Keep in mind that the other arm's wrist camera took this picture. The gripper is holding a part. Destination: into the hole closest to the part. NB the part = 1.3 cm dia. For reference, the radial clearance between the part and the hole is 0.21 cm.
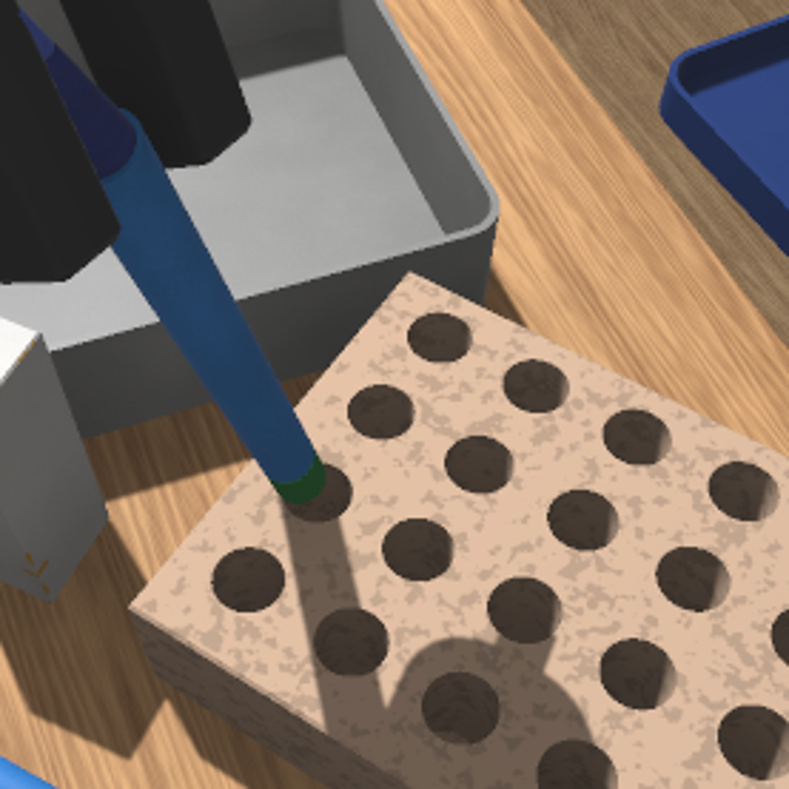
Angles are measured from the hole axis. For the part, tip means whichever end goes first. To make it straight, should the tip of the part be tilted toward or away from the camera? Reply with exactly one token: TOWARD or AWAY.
TOWARD

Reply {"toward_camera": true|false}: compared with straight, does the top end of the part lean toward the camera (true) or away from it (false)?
{"toward_camera": true}

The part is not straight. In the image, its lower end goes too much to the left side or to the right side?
right

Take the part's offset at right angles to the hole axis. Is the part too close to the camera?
No.

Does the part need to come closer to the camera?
Yes.

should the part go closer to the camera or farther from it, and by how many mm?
closer to the camera, 2.0 mm

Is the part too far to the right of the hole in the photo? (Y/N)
N
